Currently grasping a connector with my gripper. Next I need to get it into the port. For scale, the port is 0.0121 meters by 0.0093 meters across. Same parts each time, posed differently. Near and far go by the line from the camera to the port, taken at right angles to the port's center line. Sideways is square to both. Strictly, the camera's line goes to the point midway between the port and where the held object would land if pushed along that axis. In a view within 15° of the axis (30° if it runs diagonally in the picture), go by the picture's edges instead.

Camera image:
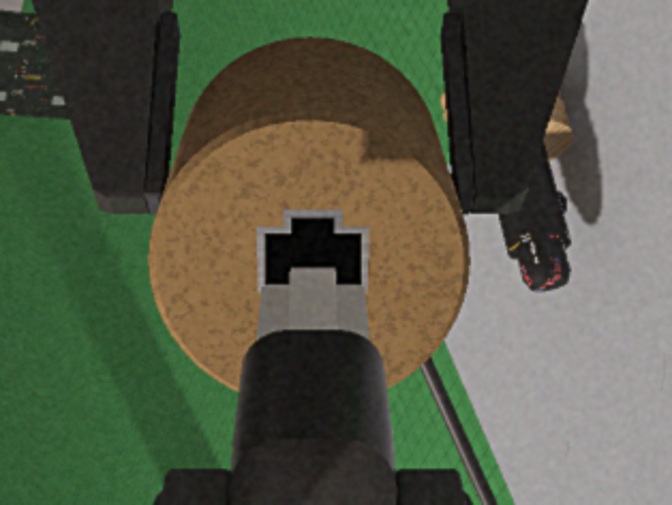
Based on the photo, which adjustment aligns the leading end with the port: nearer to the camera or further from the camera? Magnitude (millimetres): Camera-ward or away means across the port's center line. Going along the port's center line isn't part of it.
0 mm

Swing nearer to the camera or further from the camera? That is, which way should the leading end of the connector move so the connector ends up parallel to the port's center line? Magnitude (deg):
0°

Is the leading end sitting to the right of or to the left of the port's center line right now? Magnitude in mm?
0 mm

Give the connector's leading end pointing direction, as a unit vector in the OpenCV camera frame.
[0.00, -0.23, 0.97]

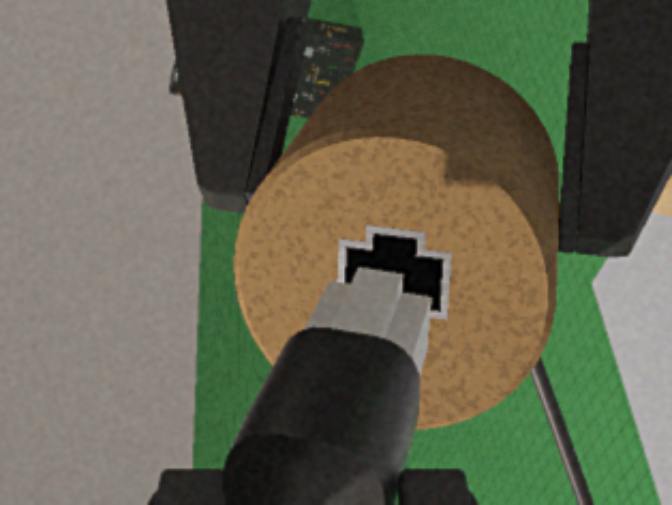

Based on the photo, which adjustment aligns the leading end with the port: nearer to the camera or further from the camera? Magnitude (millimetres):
further, 2 mm

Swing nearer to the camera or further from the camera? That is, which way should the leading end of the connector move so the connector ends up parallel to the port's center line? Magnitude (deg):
further, 1°

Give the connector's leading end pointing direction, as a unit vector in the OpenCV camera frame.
[0.25, -0.22, 0.94]

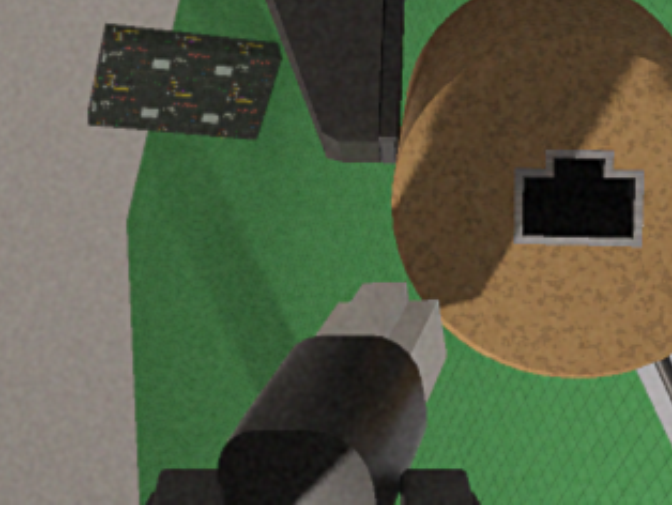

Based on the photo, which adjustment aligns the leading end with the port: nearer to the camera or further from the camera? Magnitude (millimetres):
nearer, 13 mm

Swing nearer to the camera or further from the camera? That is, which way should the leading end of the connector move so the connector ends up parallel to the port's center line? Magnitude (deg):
nearer, 3°

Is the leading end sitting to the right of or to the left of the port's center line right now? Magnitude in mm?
left, 21 mm

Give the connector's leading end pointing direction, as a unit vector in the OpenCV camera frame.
[0.31, -0.17, 0.94]

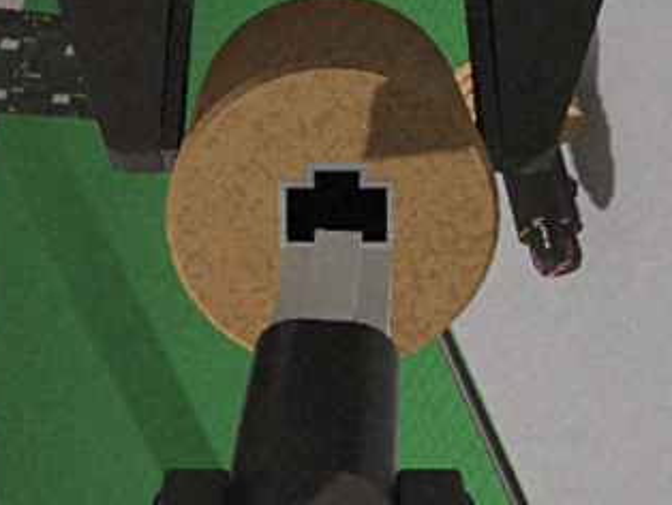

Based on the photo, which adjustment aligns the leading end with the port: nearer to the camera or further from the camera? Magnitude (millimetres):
nearer, 2 mm

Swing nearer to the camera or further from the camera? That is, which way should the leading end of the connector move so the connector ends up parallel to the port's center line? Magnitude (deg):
further, 12°

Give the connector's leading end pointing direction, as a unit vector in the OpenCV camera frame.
[0.10, -0.43, 0.90]

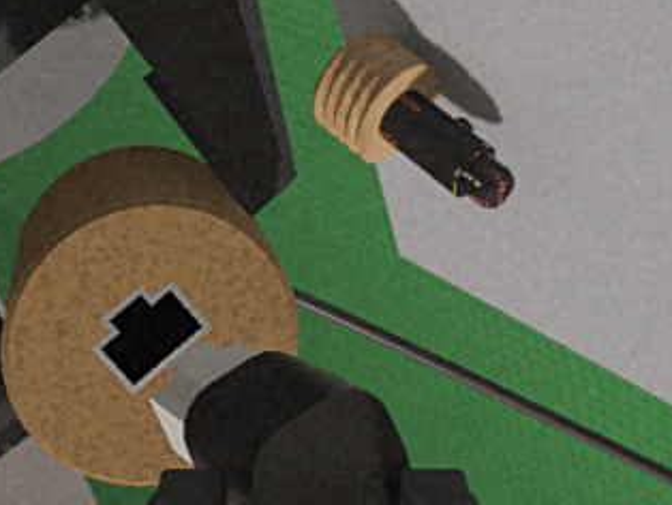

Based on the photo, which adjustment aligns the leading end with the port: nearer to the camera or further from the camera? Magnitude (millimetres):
further, 2 mm

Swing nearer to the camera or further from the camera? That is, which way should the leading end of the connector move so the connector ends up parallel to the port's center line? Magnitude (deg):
nearer, 7°

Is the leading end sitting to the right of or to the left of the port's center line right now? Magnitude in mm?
right, 5 mm

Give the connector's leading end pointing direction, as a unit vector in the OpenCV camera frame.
[-0.42, 0.10, 0.90]

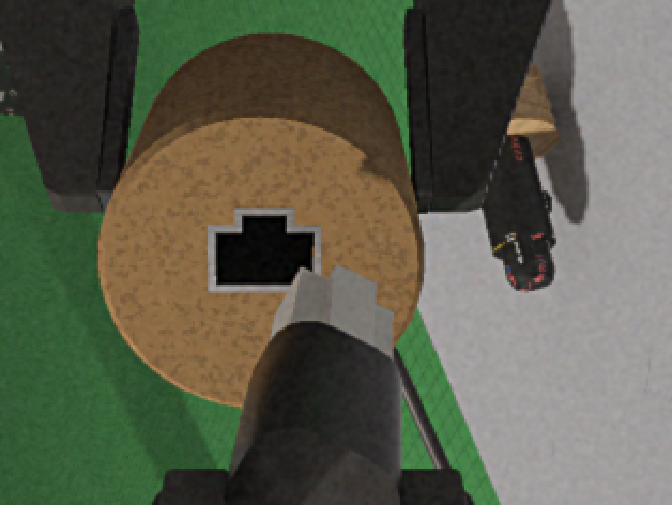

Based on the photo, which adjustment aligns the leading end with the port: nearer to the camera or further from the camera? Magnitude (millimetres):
nearer, 1 mm

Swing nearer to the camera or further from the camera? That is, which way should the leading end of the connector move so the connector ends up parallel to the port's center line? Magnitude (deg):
0°

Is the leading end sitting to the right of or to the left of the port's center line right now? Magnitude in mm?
right, 8 mm

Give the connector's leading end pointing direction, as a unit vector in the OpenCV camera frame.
[0.08, -0.23, 0.97]

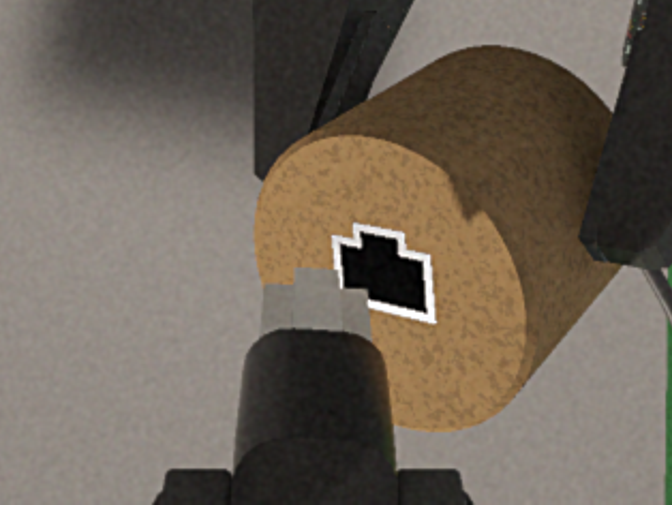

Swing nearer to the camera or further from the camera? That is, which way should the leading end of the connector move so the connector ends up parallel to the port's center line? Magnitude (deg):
nearer, 27°

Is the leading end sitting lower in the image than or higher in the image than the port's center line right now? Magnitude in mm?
higher, 2 mm

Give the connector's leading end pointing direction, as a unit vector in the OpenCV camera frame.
[0.00, -0.23, 0.97]

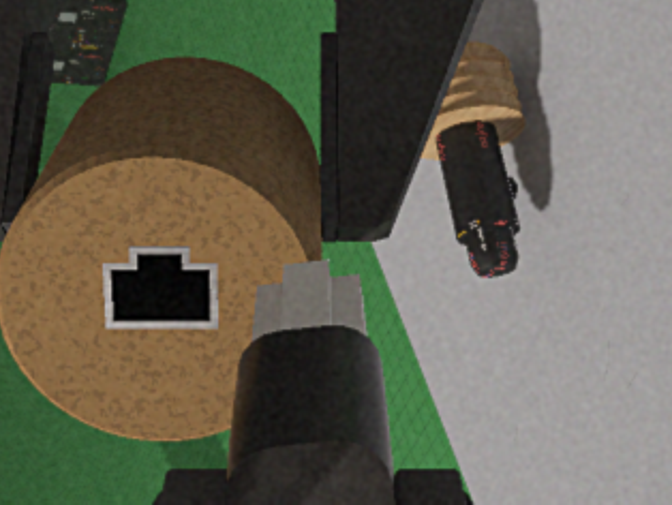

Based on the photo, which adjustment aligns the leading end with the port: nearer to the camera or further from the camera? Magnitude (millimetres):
further, 7 mm

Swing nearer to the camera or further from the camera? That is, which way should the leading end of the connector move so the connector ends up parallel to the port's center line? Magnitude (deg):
0°

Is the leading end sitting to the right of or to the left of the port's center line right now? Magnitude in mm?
right, 18 mm

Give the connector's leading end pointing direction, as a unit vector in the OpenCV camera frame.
[0.00, -0.26, 0.97]
